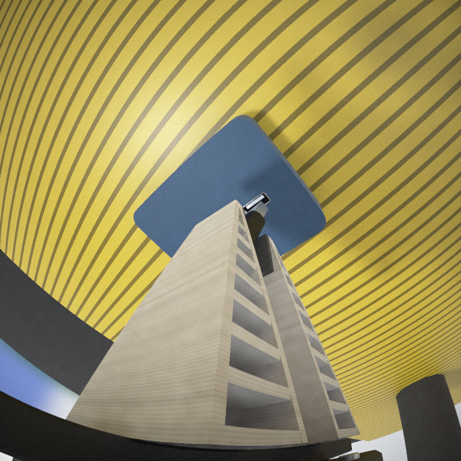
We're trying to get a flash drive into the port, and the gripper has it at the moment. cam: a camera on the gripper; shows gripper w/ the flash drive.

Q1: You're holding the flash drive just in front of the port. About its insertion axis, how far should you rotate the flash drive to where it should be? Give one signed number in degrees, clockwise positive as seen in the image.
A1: +7°

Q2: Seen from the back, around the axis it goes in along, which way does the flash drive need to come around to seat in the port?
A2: Clockwise

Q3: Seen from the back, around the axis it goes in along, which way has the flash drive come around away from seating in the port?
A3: Counterclockwise

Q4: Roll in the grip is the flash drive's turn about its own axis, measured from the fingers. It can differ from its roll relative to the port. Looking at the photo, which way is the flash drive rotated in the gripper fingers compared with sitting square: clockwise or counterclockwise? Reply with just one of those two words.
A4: counterclockwise

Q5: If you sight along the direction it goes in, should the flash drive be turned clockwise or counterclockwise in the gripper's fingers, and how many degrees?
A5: Clockwise, 16 degrees

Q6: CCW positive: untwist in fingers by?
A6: -16°

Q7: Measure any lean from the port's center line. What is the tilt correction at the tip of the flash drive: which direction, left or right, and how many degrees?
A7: Left, 15°

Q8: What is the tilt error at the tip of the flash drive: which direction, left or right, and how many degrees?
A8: Right, 15°
